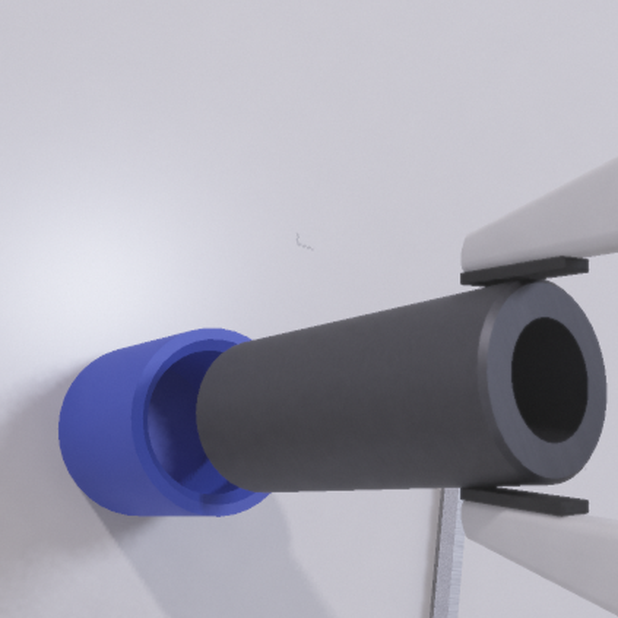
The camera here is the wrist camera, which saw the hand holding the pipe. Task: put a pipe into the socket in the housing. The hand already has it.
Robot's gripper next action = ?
It's lined up and straight, so guide it straight in.
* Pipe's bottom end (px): (264, 416)
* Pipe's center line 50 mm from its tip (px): (461, 391)
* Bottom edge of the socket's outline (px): (229, 493)
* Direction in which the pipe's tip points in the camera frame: [-0.73, 0.10, 0.68]
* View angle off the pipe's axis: 35°
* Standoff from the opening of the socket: 14.7 mm
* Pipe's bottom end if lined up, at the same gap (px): (264, 416)
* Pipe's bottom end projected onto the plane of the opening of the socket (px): (220, 421)
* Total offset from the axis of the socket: 0.0 mm
